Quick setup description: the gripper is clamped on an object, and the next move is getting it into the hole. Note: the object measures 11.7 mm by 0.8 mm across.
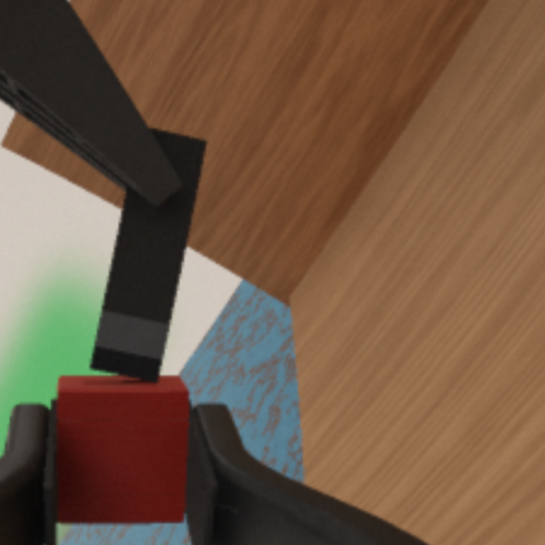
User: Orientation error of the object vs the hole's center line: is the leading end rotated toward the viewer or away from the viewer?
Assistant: Toward

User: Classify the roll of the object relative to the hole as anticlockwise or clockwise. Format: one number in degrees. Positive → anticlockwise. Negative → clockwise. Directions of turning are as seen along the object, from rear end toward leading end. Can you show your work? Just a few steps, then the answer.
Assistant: Across its leading end, its midline runs from [89, 368] to [157, 382]
Matched to the hole, that would run from [89, 368] to [157, 382]
So it's rolled about 0°
Answer: 0

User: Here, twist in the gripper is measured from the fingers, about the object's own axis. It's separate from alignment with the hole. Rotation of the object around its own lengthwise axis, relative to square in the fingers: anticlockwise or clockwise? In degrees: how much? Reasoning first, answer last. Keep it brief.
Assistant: Across its leading end, its midline runs from [89, 368] to [157, 382]
Square in the fingers, that would run from [89, 368] to [157, 382]
So it's rolled about 0°
Answer: 0°

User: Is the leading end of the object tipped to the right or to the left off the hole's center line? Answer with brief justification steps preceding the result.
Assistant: Leading end at [123, 375]
30 mm back along its center line: [159, 200]
If it were straight, that would be at [124, 195]
The difference has a component of 36.0 px to the right
At about 6.09 px/mm, that's 36.0 / 6.09 = 5.9 mm
Its rear end leans asin(5.9 / 30) = 11° that way, so its leading end points to the left
Answer: Left

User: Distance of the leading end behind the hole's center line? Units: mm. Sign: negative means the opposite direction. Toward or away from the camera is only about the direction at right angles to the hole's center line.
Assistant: -1.5

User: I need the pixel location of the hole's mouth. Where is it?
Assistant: [121, 382]

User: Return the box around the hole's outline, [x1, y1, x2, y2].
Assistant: [85, 381, 158, 383]

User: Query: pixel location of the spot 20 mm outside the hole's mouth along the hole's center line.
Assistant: [122, 264]

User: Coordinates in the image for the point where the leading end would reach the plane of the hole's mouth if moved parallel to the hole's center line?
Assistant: [123, 384]

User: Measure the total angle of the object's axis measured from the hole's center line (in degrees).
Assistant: 13
